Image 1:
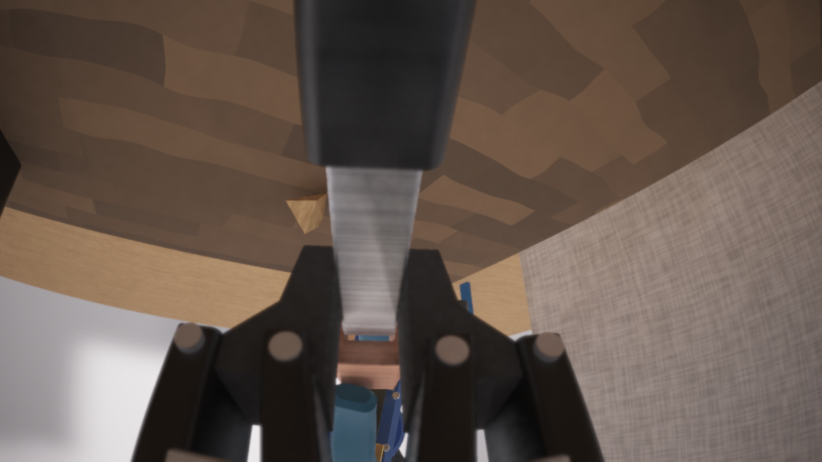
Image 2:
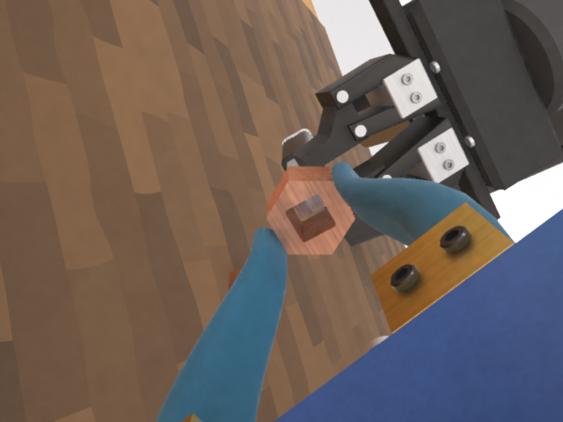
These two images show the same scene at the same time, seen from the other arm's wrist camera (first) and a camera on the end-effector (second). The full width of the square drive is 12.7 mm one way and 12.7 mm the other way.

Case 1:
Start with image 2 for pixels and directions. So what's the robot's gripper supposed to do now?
It's lined up and straight, so slide it straight on.

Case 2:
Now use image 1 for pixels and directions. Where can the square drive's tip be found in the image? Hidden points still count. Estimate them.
(369, 312)

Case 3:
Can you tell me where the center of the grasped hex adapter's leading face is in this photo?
(369, 317)

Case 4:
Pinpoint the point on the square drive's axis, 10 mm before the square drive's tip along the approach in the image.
(369, 328)

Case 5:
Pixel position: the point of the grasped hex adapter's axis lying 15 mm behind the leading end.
(368, 339)

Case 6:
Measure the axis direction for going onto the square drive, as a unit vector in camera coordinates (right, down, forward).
[0.09, -0.64, -0.76]

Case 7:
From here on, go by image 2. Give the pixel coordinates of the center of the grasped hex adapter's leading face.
(308, 199)

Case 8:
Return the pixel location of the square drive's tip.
(307, 197)

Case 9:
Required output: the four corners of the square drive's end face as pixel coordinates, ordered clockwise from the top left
(285, 191), (314, 176), (330, 203), (301, 219)

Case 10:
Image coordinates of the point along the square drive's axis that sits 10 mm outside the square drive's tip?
(308, 205)

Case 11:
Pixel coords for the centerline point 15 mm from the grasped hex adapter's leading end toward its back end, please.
(309, 211)

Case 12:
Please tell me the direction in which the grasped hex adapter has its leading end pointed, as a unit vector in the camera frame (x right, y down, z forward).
[-0.01, -0.29, 0.96]

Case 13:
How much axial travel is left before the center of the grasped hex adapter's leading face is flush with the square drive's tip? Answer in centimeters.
0.28 cm

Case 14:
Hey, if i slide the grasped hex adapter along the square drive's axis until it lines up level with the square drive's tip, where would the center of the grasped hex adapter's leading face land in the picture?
(307, 197)

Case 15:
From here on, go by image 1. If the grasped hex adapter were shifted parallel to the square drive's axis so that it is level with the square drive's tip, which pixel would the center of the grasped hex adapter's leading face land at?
(369, 312)
